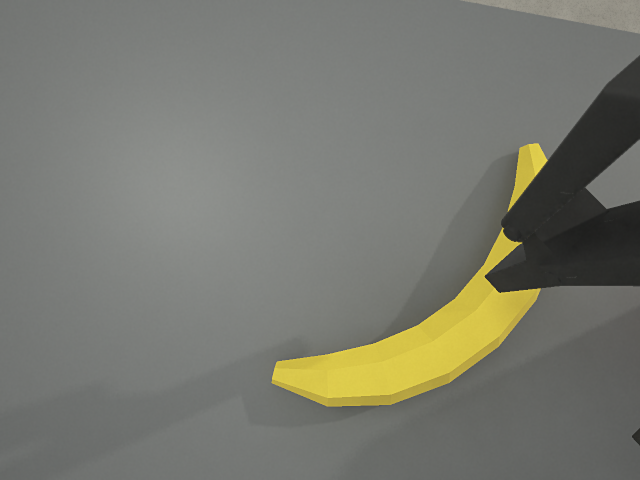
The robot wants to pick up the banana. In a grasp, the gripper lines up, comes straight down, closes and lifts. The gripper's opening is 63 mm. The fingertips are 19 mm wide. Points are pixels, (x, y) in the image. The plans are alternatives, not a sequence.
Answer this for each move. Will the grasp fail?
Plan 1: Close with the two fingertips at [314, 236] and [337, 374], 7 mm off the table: Yes
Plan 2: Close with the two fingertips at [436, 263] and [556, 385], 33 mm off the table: Yes
